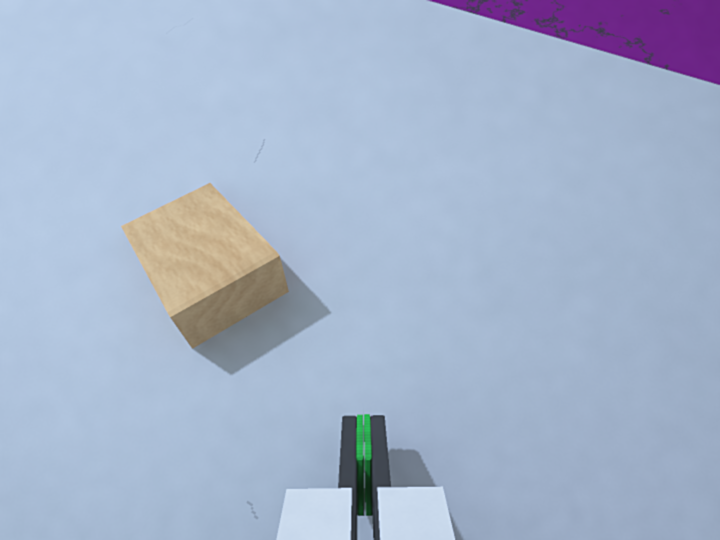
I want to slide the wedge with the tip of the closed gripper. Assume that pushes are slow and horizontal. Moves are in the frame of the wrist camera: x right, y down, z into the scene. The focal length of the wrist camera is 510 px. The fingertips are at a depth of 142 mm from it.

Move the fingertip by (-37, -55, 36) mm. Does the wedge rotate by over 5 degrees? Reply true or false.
true

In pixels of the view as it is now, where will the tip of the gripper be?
(256, 247)
